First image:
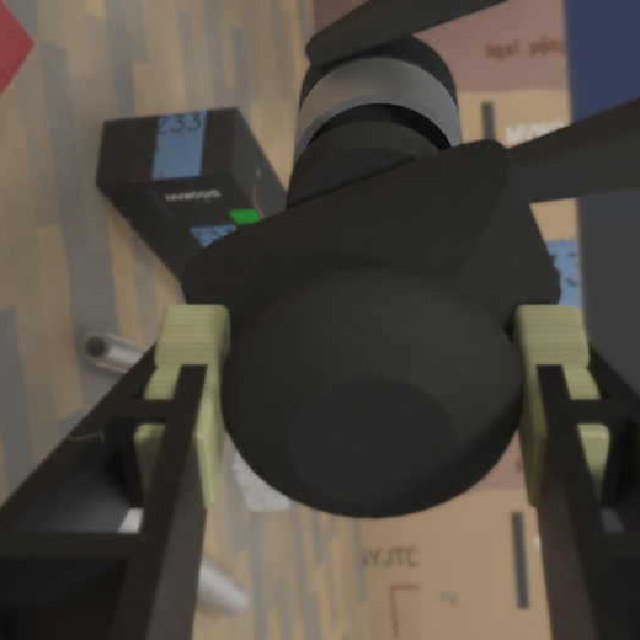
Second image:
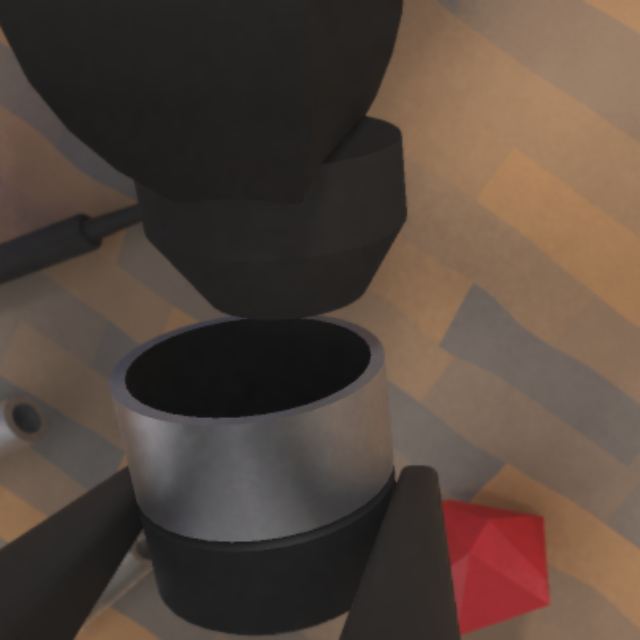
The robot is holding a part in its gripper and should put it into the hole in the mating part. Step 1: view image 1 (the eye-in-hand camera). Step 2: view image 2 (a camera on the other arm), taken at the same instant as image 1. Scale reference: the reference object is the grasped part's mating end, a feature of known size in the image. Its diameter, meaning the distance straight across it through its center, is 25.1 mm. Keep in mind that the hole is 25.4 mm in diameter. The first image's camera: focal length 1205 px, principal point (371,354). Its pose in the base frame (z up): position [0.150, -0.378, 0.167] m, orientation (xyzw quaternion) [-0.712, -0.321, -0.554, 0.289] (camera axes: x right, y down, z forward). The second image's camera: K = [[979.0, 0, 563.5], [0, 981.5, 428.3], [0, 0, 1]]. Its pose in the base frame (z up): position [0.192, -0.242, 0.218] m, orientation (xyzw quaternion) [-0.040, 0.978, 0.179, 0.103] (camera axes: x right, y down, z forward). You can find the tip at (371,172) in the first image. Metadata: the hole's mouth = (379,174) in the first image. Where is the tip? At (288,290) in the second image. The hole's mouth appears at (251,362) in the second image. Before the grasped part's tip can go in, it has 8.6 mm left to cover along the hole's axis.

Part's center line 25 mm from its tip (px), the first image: (371,261)
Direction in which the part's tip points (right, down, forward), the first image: [0.00, -0.61, 0.79]
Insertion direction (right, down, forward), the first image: [0.00, -0.61, 0.79]
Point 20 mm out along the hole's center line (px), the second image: (222,176)
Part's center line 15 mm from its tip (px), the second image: (269,141)
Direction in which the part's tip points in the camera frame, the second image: [-0.01, 0.88, 0.48]
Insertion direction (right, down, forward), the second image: [-0.01, 0.88, 0.48]
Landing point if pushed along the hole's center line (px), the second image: (298,366)
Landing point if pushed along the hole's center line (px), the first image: (371,145)

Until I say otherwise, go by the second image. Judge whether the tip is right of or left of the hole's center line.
Right

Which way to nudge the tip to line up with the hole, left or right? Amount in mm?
4.8 mm left

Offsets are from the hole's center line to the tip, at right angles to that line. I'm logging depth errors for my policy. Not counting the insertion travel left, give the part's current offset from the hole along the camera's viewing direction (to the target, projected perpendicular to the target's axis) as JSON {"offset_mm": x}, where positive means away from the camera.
{"offset_mm": -2.5}
